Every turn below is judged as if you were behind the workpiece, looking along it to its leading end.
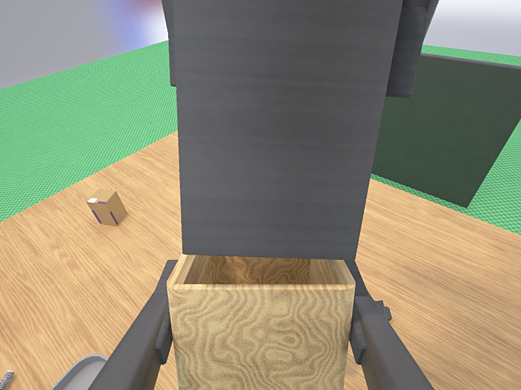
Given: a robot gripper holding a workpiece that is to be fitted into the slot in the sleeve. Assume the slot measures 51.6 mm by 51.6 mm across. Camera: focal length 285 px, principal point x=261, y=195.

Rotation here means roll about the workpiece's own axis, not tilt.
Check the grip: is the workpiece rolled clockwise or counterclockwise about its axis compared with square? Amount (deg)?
27° counterclockwise
